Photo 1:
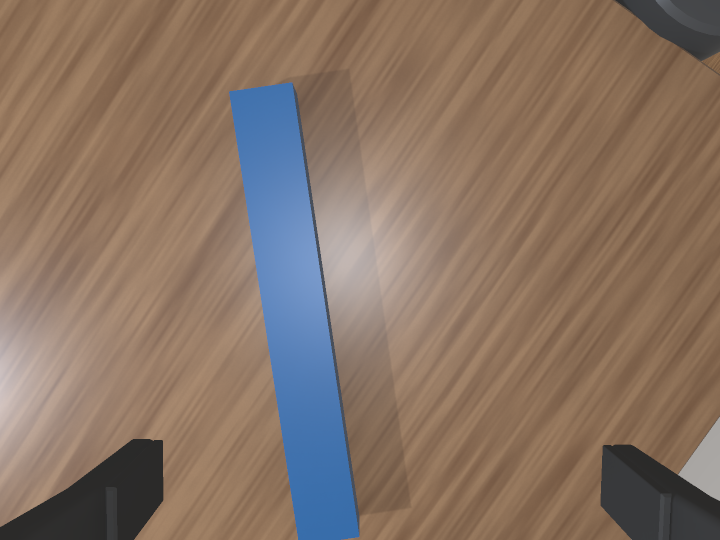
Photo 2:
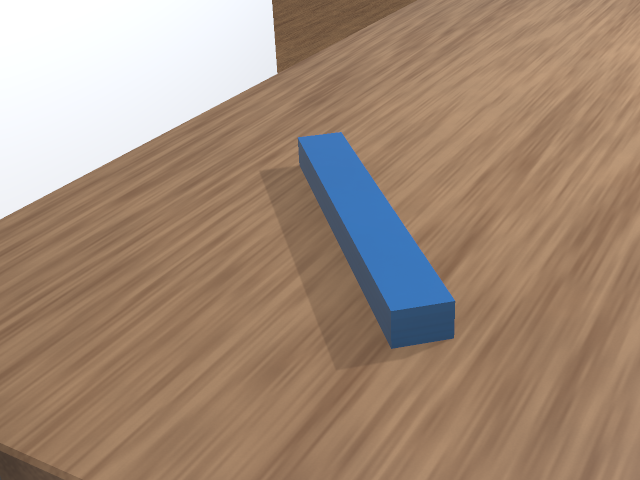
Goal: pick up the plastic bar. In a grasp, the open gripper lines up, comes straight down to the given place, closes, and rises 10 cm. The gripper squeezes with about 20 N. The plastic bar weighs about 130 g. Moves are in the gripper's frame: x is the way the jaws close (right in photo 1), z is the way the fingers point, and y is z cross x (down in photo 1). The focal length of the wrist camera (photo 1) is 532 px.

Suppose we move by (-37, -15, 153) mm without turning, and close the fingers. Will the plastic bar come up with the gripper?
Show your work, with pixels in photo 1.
Open fingertips: (200, 313) and (396, 316)
Their height above the table: 5 mm
Way in: clear.
The fingers overlap it by 15 mm from their tips.
Width at the pads: 32 mm
Once gripped, the pads press on it about 10° from head-on.
Weight: about 130 g
Center of mass: (298, 316), 1 mm horizontally from the middle of where it's gripped
The pads can hold that.
Answer: Yes.

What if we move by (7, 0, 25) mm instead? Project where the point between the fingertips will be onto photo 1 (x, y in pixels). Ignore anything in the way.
(402, 433)

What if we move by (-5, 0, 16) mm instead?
(360, 444)

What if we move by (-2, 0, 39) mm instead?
(370, 417)

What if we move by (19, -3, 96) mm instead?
(418, 365)

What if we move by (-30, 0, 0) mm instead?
(254, 470)

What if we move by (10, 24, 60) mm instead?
(402, 463)

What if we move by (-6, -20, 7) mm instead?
(360, 379)
